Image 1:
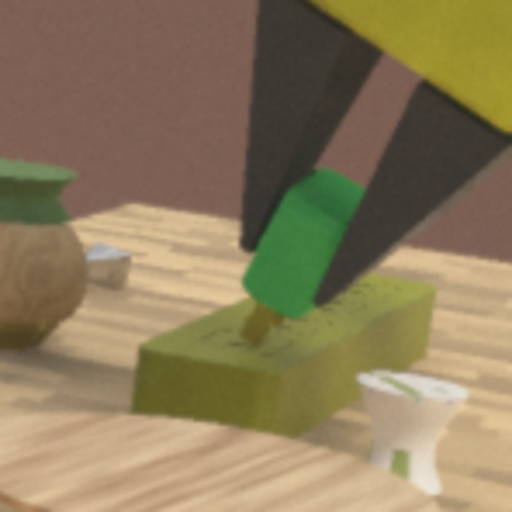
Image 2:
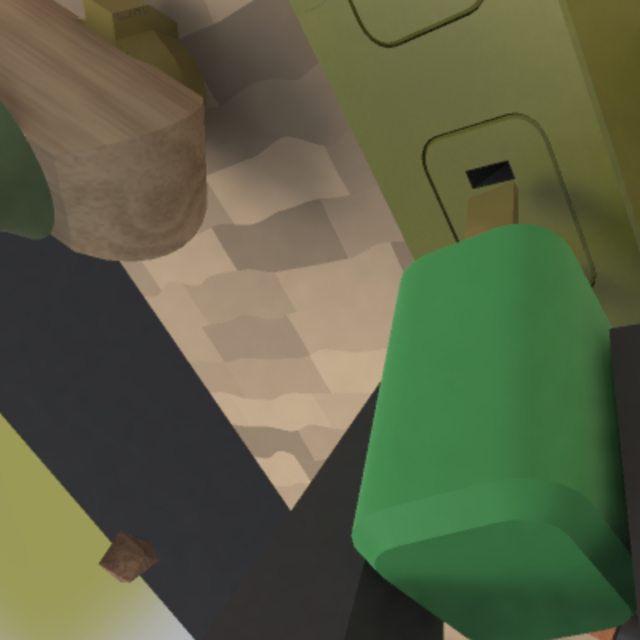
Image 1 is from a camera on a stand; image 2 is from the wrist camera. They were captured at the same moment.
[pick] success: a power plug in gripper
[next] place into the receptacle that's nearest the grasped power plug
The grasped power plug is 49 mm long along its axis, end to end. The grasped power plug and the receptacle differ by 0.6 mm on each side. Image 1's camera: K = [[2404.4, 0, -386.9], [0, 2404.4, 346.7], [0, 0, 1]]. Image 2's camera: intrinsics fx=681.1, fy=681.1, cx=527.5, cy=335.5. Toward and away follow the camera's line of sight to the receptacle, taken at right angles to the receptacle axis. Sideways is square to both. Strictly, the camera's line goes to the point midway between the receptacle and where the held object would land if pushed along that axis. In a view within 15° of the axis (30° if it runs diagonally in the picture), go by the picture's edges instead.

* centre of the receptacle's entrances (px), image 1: [247, 341]
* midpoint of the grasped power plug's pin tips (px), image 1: [258, 332]
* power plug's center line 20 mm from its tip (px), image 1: [288, 277]
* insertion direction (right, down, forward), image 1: [-0.08, 0.97, 0.22]
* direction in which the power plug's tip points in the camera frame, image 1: [-0.23, 0.73, 0.64]
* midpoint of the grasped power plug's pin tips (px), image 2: [515, 229]
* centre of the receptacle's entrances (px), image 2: [507, 218]
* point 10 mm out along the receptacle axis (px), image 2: [468, 251]
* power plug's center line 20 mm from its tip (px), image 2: [513, 338]
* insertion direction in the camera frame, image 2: [0.47, -0.55, 0.69]
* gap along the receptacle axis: 3 mm
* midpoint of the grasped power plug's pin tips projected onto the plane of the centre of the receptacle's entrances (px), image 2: [526, 219]
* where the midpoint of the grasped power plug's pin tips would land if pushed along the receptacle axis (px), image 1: [257, 343]
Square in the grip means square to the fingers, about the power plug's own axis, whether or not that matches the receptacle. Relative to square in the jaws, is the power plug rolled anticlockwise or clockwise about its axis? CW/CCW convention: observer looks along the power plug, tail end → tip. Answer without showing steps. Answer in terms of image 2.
anticlockwise
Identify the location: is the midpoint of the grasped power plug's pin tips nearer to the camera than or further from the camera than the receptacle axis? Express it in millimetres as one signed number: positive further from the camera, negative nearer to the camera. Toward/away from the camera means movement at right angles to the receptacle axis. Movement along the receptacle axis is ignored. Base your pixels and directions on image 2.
-3
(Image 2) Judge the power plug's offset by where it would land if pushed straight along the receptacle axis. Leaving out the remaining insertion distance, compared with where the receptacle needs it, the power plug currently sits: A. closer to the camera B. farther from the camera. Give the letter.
A
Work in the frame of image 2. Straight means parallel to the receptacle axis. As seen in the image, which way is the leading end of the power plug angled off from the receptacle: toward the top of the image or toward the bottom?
top
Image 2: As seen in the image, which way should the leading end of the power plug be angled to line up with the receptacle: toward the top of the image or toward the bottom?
bottom
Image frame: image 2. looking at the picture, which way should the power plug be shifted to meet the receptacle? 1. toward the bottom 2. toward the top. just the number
2
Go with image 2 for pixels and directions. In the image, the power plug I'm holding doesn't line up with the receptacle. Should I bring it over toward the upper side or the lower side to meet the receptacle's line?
upper
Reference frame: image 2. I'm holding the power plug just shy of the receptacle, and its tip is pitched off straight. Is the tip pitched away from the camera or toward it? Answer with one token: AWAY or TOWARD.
AWAY
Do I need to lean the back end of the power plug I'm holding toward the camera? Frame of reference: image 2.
No.
